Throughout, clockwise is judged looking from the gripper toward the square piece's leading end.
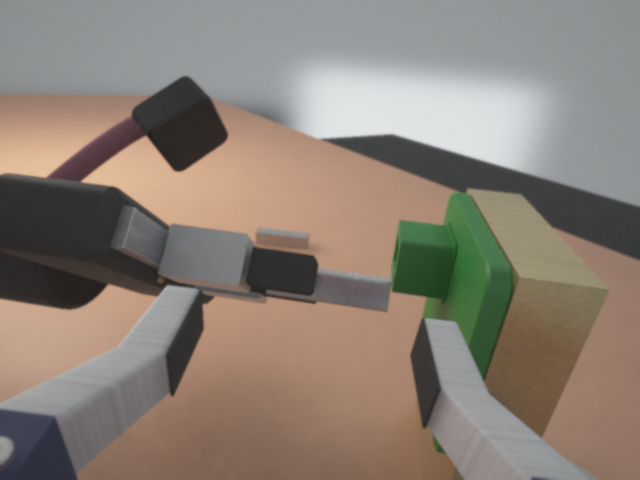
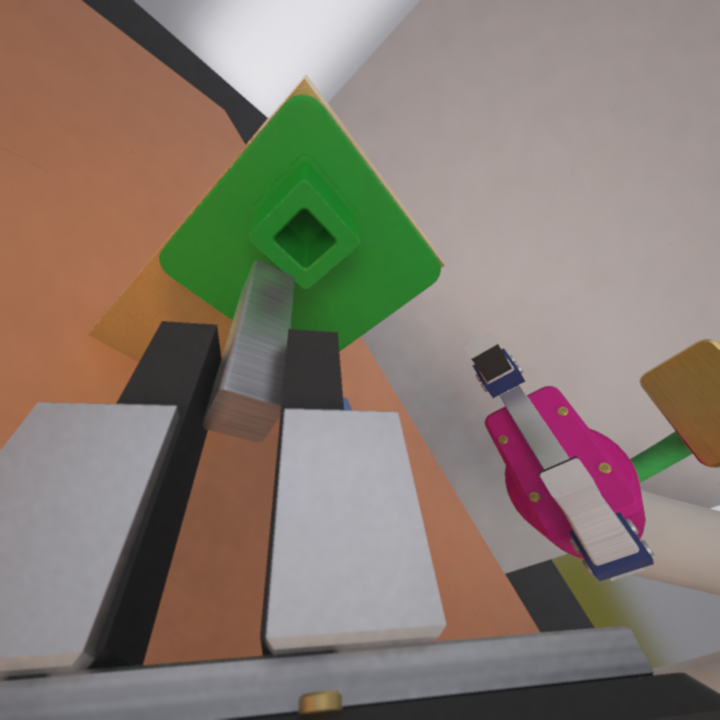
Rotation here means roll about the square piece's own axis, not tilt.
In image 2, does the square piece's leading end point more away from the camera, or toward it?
Away

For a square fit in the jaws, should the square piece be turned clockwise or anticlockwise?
Anticlockwise

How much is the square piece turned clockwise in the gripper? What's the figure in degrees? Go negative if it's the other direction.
+22
